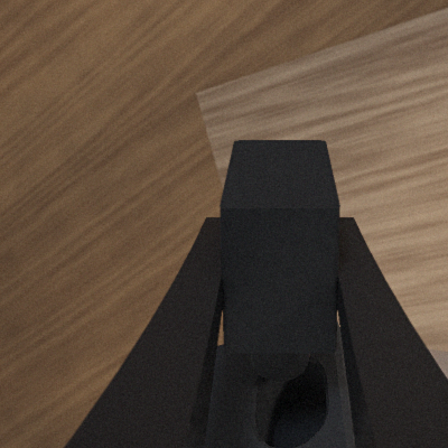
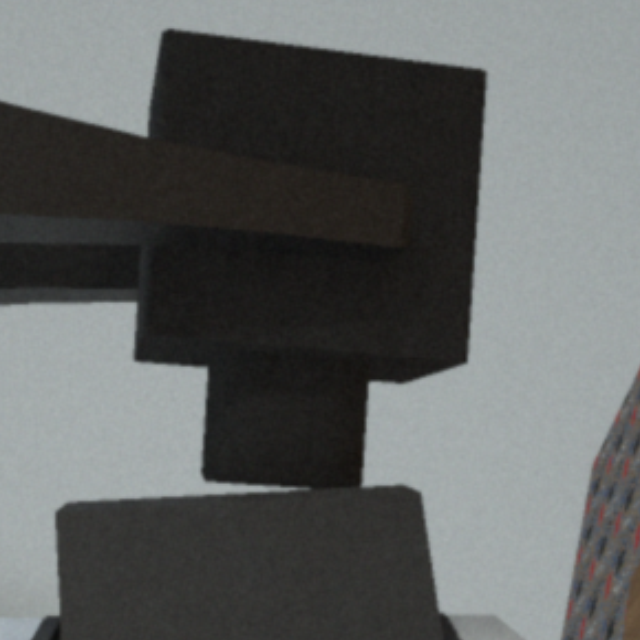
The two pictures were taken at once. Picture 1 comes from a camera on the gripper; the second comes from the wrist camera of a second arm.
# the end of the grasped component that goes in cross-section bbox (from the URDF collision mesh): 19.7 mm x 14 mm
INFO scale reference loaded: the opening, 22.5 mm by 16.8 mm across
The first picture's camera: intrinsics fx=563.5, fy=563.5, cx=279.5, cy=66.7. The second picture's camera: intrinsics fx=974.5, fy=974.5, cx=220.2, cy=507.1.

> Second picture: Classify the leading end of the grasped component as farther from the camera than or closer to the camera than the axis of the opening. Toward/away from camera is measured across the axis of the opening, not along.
farther
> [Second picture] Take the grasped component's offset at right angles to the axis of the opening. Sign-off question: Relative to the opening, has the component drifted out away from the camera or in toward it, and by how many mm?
Out away from the camera, 3 mm
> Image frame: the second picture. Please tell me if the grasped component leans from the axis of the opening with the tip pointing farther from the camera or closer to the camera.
farther
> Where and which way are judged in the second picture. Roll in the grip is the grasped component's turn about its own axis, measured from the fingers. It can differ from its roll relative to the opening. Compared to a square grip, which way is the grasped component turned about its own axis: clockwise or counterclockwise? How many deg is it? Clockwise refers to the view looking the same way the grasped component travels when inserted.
0°
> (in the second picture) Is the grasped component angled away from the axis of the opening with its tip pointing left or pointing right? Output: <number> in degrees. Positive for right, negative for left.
-9
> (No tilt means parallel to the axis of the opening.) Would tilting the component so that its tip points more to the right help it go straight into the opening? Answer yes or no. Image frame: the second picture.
yes
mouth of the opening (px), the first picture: [289, 398]
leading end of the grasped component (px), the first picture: [279, 351]
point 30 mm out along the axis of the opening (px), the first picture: [249, 298]
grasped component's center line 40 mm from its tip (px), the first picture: [279, 201]
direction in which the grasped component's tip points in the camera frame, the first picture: [0.00, 0.97, 0.23]
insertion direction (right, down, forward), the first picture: [0.29, 0.90, 0.33]
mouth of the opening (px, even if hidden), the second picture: [206, 522]
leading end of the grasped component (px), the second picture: [280, 486]
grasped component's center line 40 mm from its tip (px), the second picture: [302, 157]
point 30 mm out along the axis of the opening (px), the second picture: [186, 292]
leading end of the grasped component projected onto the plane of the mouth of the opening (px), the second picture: [284, 519]
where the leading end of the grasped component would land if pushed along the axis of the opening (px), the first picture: [284, 364]
